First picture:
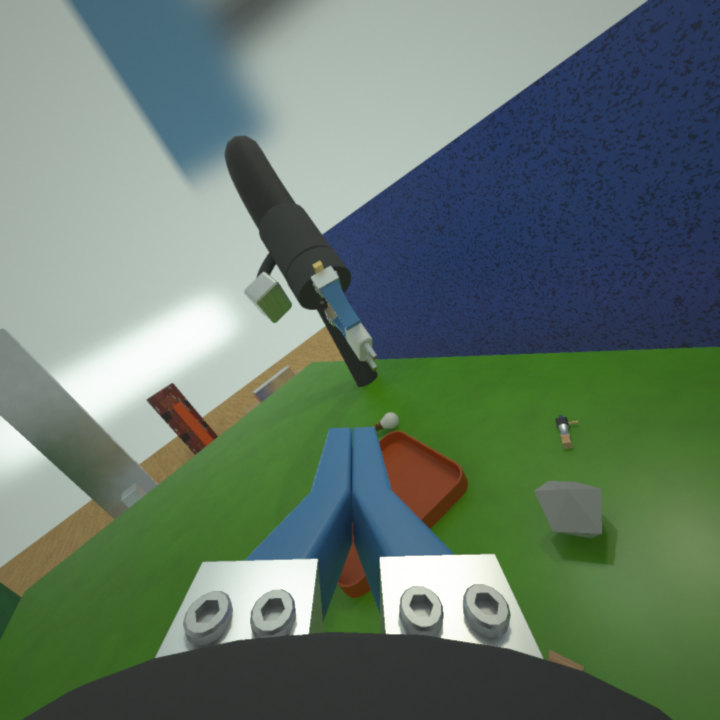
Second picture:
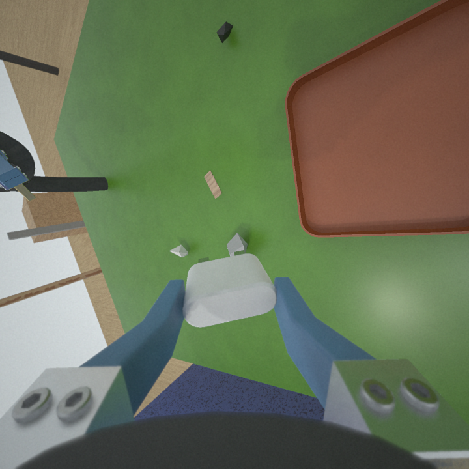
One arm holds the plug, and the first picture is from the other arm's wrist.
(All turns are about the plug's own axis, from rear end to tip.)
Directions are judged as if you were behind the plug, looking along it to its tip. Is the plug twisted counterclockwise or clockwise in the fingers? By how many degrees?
counterclockwise, 7.3 deg
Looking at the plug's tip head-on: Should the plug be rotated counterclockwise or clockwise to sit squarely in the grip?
counterclockwise
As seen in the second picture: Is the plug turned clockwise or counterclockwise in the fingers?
counterclockwise
